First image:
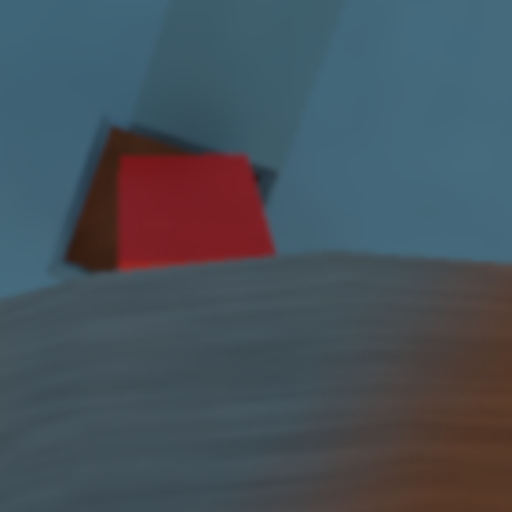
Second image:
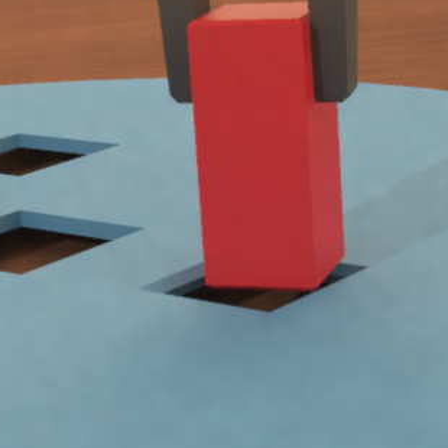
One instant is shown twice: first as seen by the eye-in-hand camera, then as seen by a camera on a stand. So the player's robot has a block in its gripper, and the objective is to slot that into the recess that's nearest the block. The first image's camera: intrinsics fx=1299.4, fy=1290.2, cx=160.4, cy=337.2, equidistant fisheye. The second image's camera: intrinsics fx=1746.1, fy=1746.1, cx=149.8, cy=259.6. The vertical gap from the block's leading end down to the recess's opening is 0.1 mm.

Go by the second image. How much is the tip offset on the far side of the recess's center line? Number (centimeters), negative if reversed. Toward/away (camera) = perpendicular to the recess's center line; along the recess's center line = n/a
0.06

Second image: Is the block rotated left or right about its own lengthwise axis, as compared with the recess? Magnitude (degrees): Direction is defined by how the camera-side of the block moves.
20.4° right
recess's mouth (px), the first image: (160, 224)
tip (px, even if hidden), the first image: (183, 213)
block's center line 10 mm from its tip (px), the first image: (187, 241)
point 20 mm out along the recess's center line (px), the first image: (164, 285)
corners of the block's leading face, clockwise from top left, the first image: (125, 159), (241, 158), (240, 265), (127, 267)
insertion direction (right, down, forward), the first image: [-0.02, -0.42, 0.91]
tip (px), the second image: (276, 274)
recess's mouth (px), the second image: (253, 277)
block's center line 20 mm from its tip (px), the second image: (268, 132)
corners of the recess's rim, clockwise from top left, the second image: (152, 287), (240, 251), (353, 268), (267, 307)
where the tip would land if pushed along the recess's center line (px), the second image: (276, 275)
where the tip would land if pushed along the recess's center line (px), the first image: (183, 212)
